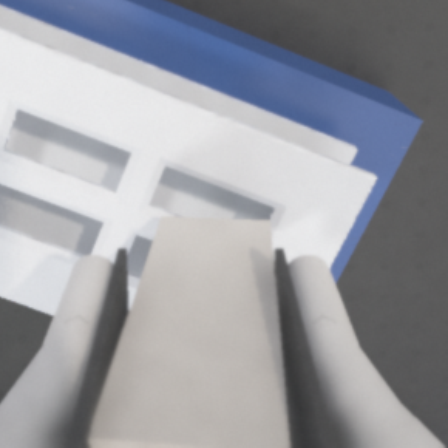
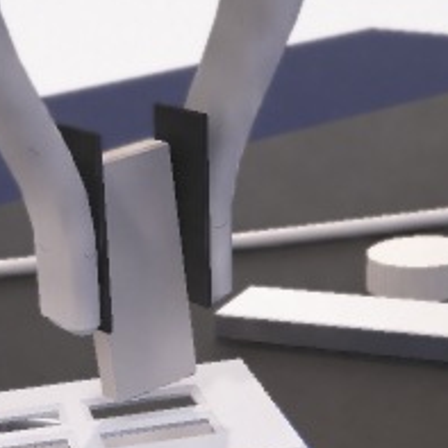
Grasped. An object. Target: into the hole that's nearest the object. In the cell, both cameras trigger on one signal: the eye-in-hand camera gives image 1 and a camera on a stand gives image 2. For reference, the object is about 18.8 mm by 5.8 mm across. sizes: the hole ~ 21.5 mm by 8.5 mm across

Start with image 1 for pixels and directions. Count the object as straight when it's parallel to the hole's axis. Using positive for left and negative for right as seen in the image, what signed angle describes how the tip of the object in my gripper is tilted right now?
-4°
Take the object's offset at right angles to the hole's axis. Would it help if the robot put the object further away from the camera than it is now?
No
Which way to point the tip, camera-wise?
Toward the camera.
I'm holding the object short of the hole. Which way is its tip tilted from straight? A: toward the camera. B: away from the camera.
B
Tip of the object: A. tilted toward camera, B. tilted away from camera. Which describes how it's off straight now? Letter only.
B
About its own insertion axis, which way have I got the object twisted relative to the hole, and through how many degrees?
Counterclockwise, through 22 degrees.
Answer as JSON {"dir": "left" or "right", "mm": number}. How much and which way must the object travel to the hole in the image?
{"dir": "left", "mm": 0.6}
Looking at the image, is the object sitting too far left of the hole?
No
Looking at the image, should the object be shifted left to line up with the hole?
Yes
